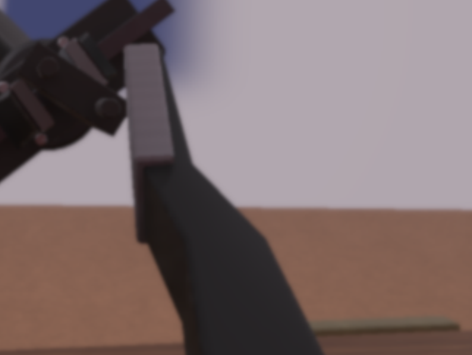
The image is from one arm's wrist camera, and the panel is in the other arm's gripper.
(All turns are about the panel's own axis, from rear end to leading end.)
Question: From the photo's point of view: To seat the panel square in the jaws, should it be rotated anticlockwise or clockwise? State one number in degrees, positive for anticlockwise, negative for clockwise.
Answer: -19.8

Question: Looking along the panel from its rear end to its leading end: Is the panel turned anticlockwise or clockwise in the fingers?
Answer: clockwise

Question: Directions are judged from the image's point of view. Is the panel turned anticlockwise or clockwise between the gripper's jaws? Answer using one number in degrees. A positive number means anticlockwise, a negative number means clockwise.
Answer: 19.8

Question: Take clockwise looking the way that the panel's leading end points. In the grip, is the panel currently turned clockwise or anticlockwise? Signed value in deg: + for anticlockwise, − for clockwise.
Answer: -19.8
